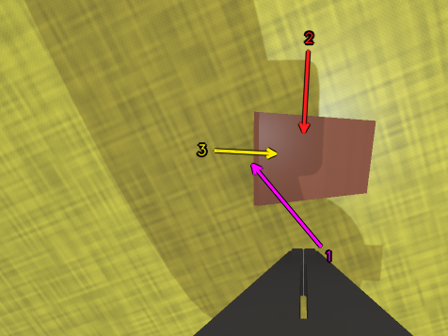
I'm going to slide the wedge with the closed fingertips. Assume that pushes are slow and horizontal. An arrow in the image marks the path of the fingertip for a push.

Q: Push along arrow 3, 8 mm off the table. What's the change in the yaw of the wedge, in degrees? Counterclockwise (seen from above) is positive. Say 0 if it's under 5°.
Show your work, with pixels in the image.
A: The push goes from (215, 150) to (275, 153).
In the image, it goes mostly right.
The center of mass is at (303, 156).
The push's line passes through the center of mass.
Pushing right, through the center of mass, slides it with almost no turn.
Answer: 0
